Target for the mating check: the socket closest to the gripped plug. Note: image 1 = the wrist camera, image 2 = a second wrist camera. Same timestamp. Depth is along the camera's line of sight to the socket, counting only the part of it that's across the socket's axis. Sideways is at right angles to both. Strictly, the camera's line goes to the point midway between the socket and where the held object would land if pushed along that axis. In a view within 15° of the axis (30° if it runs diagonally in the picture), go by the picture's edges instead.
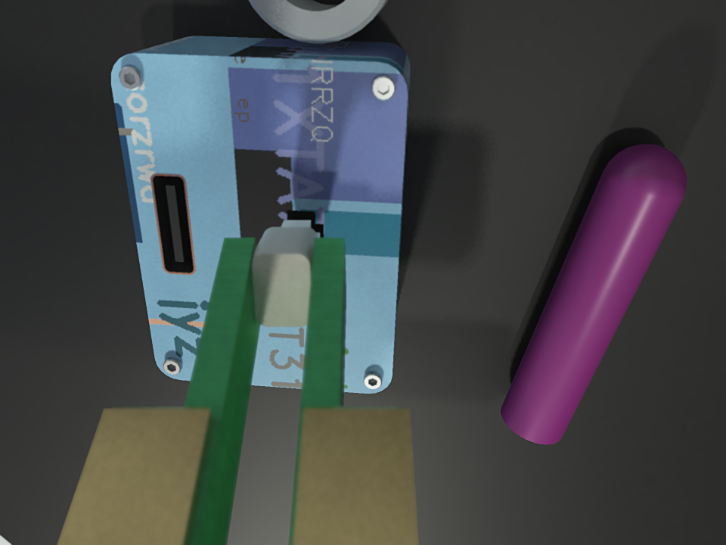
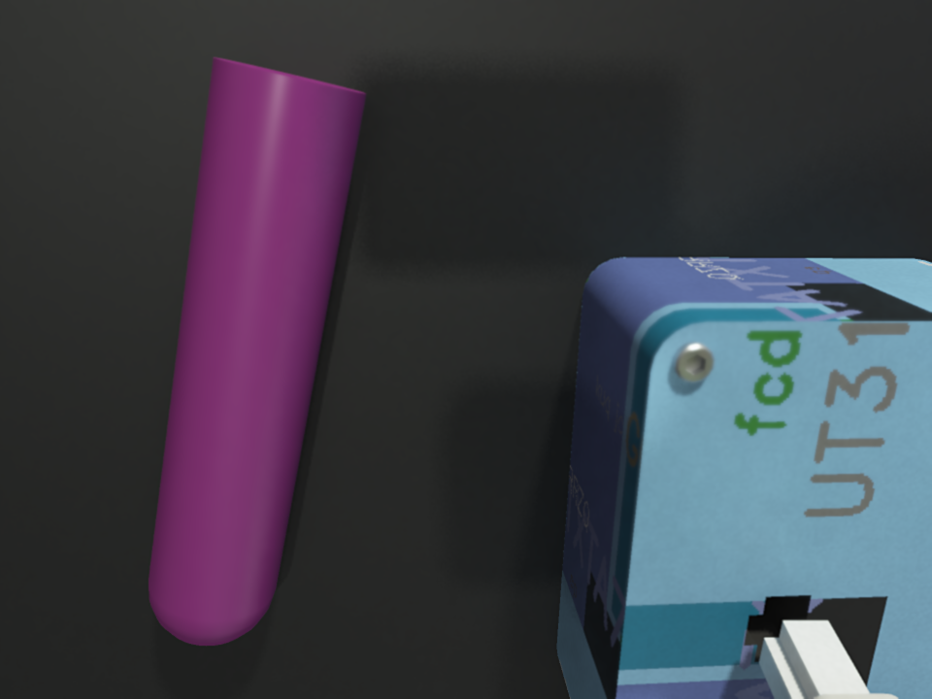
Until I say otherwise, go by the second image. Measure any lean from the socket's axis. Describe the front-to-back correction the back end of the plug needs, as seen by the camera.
Leaning toward the camera

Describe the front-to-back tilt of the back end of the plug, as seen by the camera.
Leaning away from the camera

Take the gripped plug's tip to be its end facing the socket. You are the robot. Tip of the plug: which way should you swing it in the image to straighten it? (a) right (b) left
b

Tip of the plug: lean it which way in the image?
Left

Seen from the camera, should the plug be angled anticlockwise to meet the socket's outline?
No

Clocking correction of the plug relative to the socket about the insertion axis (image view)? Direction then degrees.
CW 2 deg

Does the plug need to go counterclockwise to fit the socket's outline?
No
